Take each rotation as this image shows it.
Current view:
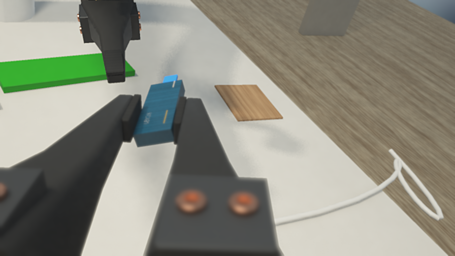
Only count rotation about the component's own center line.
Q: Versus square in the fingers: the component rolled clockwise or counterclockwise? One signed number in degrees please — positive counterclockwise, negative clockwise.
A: +14
